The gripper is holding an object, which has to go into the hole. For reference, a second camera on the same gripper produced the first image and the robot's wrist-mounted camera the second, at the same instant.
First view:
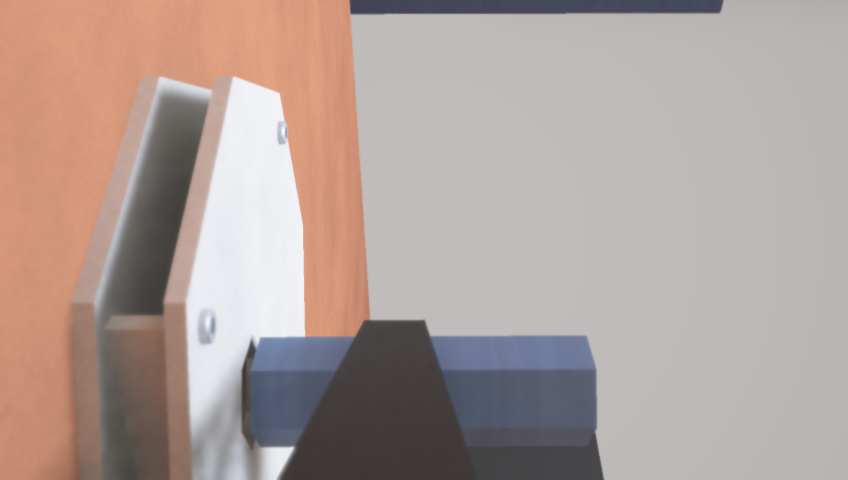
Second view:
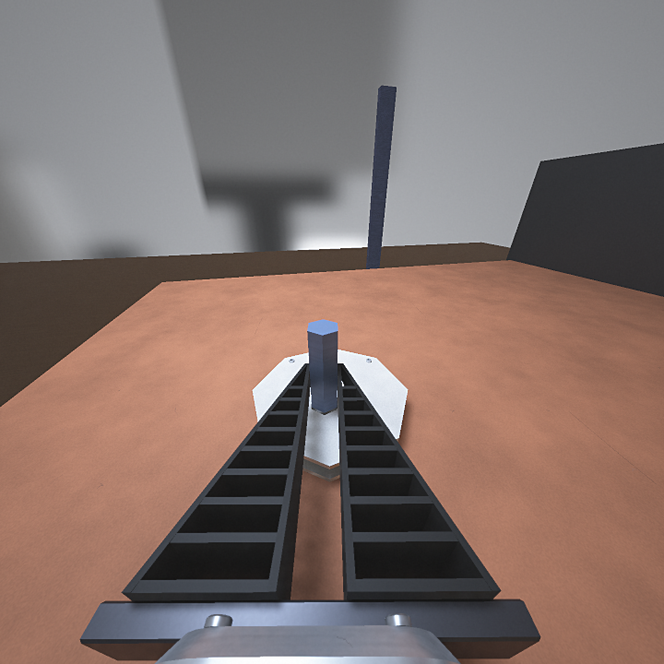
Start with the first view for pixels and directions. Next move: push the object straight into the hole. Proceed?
Yes. It's lined up and straight, so slide it straight in.
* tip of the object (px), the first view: (260, 392)
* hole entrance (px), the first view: (252, 392)
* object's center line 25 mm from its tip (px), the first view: (412, 391)
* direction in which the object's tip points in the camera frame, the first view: [-1.00, 0.00, 0.00]
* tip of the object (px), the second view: (324, 401)
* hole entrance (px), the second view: (324, 403)
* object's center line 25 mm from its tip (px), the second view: (323, 370)
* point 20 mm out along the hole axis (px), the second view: (324, 378)
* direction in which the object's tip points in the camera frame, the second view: [0.00, 0.88, 0.48]
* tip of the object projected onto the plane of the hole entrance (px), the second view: (324, 403)
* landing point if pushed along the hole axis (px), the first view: (252, 392)
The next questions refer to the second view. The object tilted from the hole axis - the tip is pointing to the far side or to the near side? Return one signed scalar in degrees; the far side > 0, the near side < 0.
0
